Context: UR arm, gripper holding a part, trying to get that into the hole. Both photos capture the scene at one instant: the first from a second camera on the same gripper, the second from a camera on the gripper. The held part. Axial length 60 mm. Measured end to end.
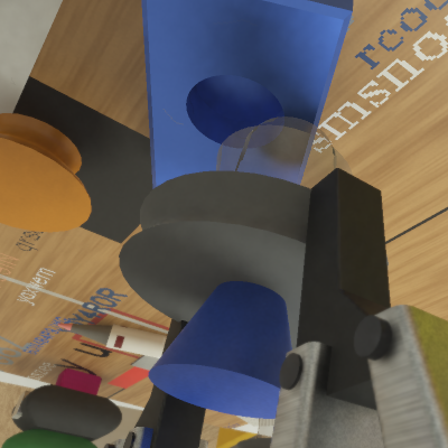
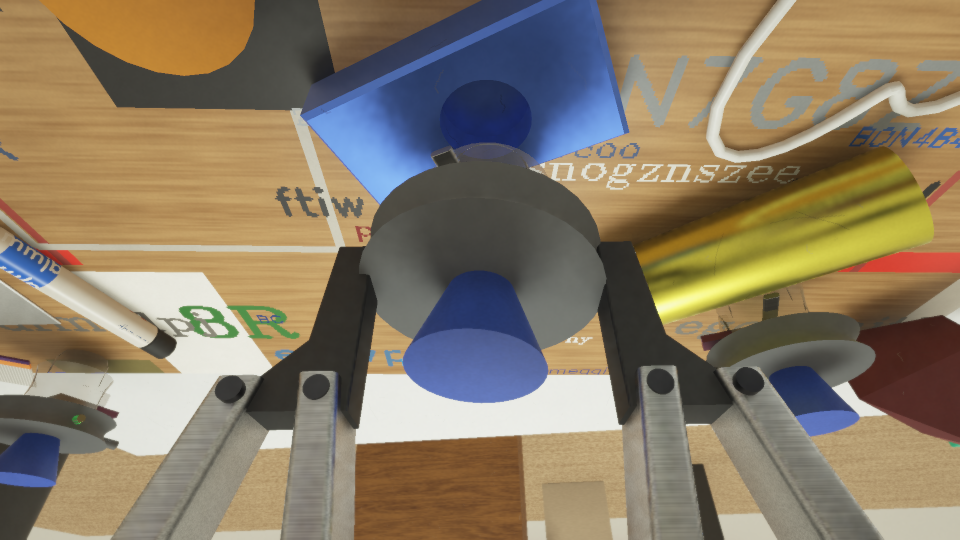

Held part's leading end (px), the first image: (293, 146)
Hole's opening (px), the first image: (235, 114)
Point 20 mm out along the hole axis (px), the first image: (219, 180)
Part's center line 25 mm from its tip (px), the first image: (269, 230)
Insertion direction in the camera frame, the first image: [0.06, -0.80, 0.60]
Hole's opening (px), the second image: (485, 122)
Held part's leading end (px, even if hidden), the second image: (490, 174)
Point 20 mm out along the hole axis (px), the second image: (487, 176)
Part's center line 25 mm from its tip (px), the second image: (485, 238)
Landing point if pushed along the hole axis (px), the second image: (490, 170)
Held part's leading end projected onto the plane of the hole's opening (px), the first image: (293, 142)
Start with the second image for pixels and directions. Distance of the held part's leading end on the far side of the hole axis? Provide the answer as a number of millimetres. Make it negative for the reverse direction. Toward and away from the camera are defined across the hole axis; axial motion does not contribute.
+16
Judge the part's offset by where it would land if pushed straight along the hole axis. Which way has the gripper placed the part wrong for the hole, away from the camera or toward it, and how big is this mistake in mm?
Away from the camera, 16 mm.
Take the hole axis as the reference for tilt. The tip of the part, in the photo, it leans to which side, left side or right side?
right
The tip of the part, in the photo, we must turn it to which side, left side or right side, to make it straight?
left
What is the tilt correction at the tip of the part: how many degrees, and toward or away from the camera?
4° toward the camera
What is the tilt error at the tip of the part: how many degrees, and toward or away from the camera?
4° away from the camera
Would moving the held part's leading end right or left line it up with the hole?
Left
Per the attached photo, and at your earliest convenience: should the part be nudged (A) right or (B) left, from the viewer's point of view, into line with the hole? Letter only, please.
B
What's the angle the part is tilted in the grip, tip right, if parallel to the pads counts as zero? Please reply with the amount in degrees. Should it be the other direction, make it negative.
+4
